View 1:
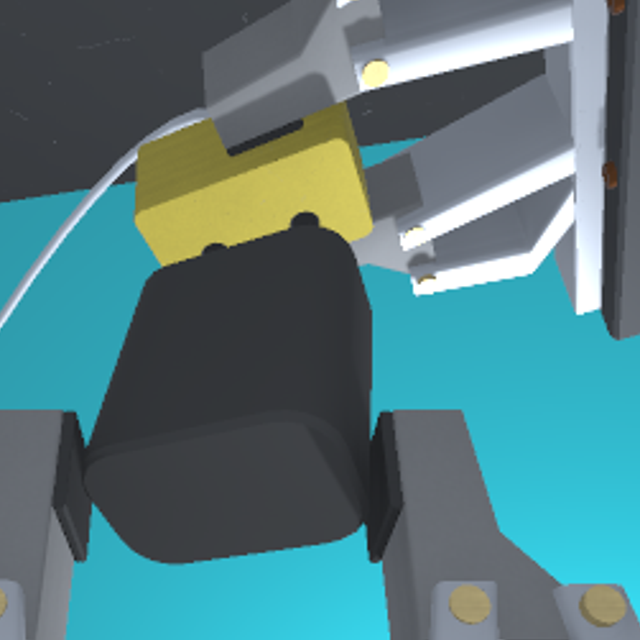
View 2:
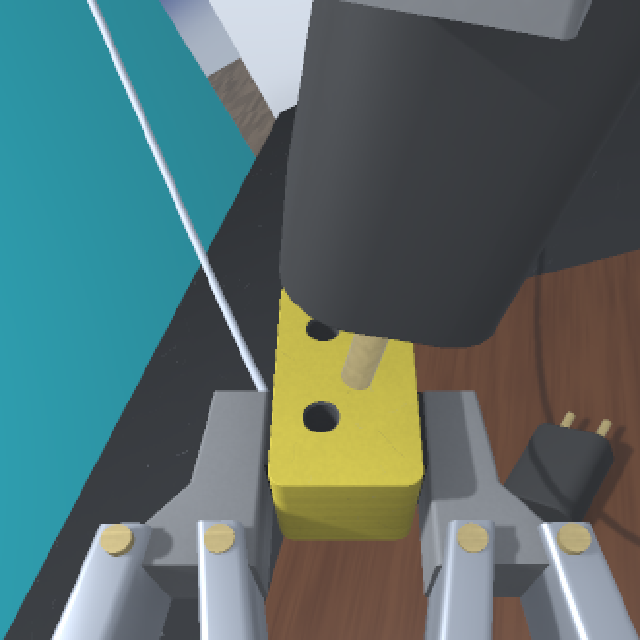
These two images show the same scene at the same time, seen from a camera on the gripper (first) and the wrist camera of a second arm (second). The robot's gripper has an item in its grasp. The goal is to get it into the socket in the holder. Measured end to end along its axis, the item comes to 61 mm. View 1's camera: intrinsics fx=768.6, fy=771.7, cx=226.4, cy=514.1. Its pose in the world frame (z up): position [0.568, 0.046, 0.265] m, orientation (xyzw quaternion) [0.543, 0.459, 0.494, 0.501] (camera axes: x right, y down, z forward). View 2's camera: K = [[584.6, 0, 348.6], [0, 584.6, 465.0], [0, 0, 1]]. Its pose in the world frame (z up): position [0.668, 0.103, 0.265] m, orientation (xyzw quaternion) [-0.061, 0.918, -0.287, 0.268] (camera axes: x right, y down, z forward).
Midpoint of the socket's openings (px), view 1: (259, 239)
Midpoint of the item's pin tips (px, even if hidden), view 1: (265, 258)
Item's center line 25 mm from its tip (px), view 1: (250, 340)
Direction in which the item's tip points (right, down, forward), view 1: [0.13, -0.76, 0.64]
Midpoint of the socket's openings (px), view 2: (322, 370)
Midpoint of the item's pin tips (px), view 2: (354, 332)
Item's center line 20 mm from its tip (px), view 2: (394, 210)
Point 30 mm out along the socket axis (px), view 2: (314, 211)
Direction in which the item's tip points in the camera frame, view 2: [-0.24, 0.56, 0.80]
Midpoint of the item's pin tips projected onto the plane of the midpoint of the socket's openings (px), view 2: (353, 382)
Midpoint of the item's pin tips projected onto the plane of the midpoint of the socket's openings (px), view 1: (262, 216)
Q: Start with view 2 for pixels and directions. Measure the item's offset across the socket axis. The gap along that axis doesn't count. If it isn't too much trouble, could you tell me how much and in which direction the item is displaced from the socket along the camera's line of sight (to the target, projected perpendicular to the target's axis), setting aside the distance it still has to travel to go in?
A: 2.6 mm toward the camera
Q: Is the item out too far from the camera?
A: No
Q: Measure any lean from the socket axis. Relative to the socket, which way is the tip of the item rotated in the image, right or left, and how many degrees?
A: Left, 13.5 degrees
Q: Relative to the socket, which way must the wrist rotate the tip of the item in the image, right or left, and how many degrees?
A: Right, 13.5 degrees
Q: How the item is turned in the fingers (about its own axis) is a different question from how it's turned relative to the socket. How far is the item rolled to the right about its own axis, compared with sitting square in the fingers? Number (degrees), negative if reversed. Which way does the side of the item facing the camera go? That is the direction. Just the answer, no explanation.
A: 22.2
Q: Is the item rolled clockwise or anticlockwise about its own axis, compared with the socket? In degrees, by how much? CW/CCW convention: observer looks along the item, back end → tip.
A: 0.4° anticlockwise
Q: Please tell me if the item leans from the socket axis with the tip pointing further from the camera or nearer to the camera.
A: Nearer
